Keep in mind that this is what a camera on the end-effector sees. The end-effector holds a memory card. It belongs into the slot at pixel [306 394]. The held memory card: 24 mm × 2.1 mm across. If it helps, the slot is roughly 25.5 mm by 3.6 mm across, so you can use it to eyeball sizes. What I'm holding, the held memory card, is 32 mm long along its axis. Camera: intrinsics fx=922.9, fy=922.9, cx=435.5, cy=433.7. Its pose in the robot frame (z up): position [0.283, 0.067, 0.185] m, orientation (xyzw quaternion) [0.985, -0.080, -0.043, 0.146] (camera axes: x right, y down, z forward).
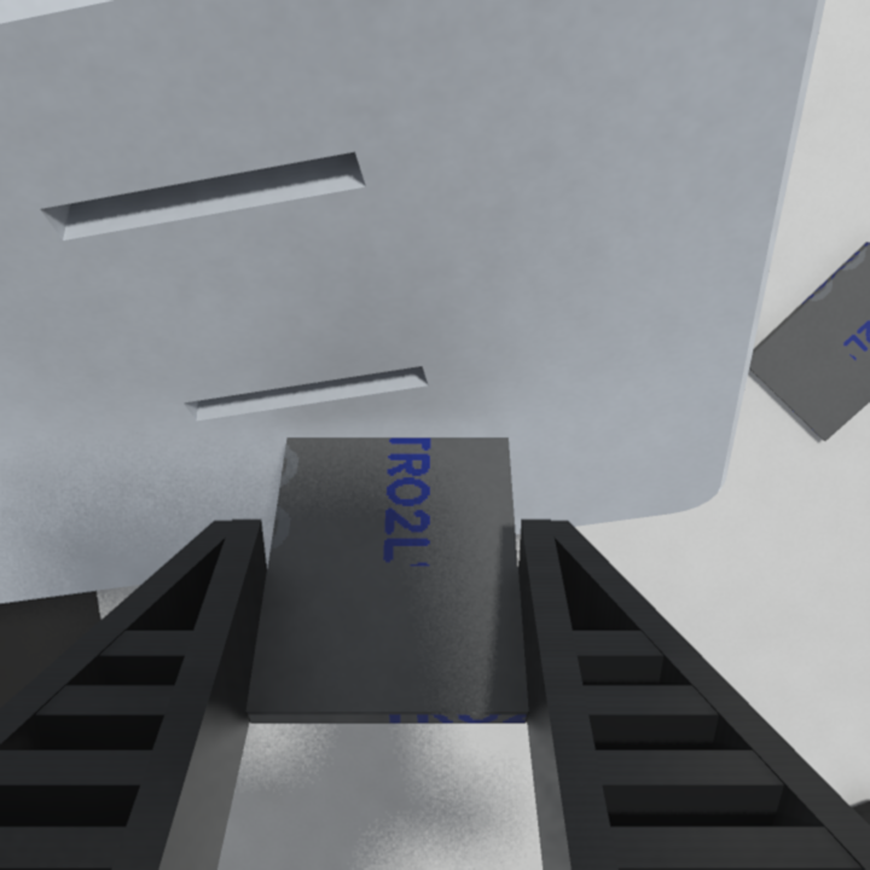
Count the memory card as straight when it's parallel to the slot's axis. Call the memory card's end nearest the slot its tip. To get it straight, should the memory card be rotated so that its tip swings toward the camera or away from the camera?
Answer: Toward the camera

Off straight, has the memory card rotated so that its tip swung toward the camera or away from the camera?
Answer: Away from the camera

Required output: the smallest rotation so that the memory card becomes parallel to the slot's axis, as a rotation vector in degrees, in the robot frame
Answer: [12, 1, 1]

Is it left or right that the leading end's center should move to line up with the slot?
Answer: left

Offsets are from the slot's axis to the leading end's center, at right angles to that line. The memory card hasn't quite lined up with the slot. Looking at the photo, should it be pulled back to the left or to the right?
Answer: It should be pulled back to the left.

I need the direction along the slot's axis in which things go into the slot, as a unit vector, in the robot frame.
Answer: [0.00, 0.66, -0.75]

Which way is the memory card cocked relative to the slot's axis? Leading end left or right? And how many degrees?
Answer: right, 4.4 deg

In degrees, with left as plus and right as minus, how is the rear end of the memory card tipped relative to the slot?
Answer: +4.4°

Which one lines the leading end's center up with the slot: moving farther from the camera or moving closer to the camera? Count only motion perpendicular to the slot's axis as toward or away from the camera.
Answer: closer

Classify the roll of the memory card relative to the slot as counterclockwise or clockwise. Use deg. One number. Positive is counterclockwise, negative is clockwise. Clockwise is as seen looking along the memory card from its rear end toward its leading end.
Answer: -10.0

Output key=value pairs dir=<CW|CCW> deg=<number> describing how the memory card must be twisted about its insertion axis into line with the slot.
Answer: dir=CCW deg=10.0

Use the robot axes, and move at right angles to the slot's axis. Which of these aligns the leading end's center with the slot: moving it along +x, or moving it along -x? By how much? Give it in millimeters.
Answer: -x, 8.2 mm
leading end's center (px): (398, 442)
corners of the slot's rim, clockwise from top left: (183, 402), (422, 365), (428, 385), (196, 420)
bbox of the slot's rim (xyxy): [183, 365, 428, 420]
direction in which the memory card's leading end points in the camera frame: [0.00, -0.73, 0.68]
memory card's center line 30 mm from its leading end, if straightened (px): (412, 720)
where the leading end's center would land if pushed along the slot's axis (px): (396, 420)
